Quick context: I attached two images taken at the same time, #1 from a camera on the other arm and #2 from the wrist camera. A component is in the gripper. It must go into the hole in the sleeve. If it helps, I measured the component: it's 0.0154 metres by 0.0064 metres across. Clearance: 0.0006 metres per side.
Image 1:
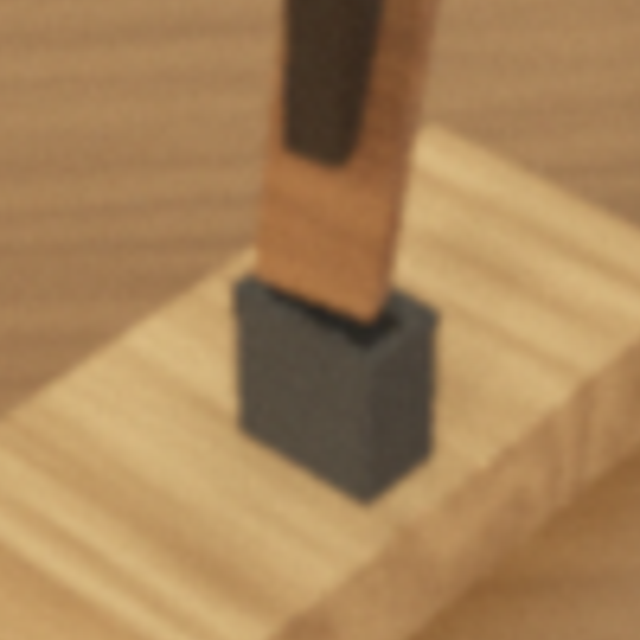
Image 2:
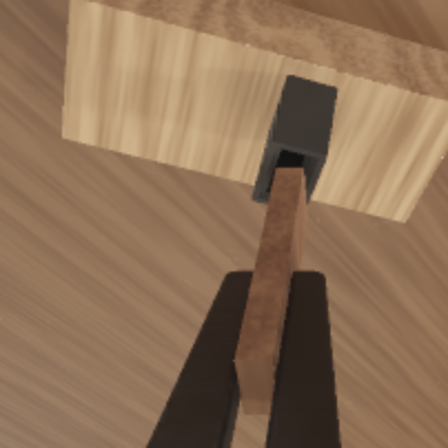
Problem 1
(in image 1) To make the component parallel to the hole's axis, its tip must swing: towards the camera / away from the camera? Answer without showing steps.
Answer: towards
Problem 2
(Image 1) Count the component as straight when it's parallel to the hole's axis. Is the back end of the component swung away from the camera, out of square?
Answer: No
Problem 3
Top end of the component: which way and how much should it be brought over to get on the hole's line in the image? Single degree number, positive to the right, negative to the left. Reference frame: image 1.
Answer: -6°
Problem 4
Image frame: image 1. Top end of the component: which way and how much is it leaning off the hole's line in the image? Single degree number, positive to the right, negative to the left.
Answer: 6°
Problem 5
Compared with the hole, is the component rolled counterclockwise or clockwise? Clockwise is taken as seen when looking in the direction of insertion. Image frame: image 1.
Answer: counterclockwise
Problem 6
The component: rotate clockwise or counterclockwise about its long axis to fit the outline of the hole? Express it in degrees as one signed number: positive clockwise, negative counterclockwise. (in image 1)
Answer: 19
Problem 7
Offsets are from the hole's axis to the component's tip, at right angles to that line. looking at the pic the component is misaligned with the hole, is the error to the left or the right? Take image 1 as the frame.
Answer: to the left
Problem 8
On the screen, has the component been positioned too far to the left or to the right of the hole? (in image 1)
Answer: It has been positioned too far to the left.
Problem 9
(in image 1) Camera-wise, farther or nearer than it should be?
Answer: Nearer
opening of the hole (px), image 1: (335, 297)
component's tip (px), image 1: (322, 281)
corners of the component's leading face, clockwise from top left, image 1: (274, 243), (391, 287), (371, 320), (252, 275)
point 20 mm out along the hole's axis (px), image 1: (335, 159)
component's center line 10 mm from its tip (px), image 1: (330, 218)
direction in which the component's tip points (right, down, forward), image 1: [-0.10, 0.59, 0.80]
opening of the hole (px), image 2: (288, 179)
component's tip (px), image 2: (292, 193)
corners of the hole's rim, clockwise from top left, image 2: (280, 152), (312, 160), (295, 203), (265, 196)
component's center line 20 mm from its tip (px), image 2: (280, 260)
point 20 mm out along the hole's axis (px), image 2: (272, 252)
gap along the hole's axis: 3 mm
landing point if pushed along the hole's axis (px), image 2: (294, 182)
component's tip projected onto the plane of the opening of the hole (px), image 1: (322, 302)
